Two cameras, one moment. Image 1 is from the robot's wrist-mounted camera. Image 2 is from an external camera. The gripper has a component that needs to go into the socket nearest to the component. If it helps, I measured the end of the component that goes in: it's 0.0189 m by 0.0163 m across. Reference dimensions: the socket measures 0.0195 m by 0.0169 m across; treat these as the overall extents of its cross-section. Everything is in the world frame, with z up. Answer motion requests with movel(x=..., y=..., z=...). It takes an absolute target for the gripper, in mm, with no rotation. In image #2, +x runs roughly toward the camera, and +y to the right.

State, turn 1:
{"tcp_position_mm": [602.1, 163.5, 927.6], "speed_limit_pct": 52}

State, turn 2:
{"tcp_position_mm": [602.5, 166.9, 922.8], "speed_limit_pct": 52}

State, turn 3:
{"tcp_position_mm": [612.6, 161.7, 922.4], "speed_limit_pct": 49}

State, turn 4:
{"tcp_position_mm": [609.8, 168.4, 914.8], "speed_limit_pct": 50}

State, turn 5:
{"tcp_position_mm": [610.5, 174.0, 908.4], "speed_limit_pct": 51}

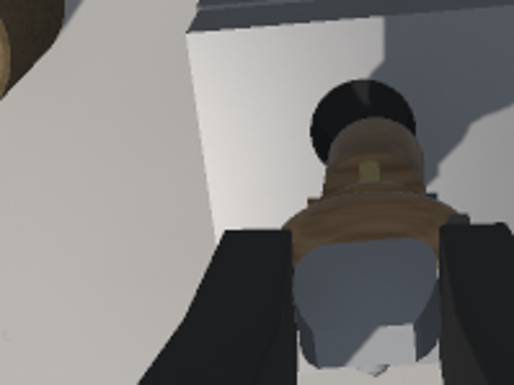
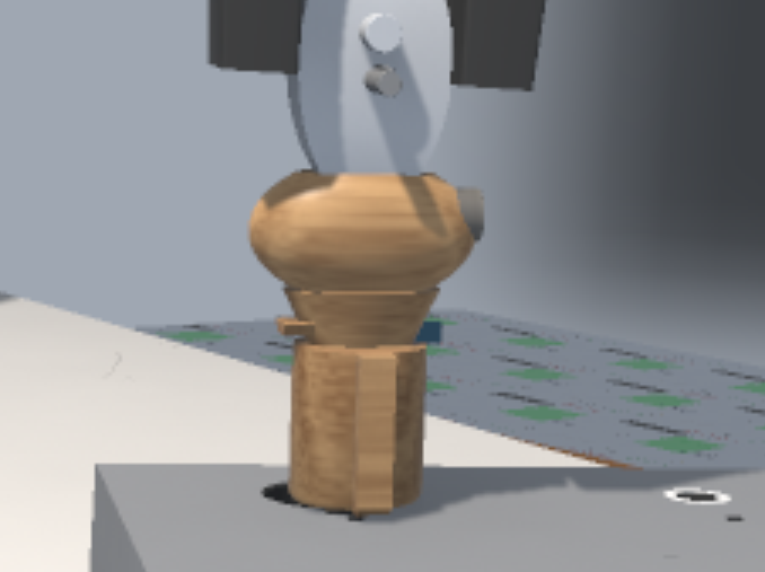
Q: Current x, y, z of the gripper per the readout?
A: [610.5, 174.0, 908.4]
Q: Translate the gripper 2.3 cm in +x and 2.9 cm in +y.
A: movel(x=633.5, y=203.0, z=908.4)
